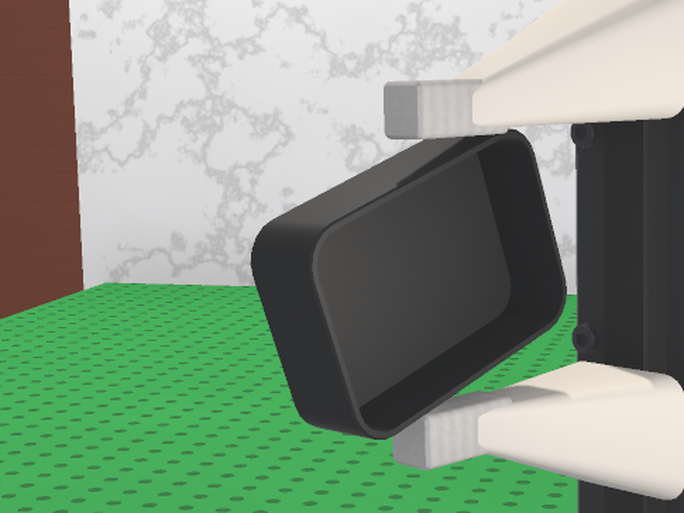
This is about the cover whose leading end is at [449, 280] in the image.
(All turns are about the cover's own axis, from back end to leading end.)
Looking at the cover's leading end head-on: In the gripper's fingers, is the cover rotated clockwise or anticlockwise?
anticlockwise
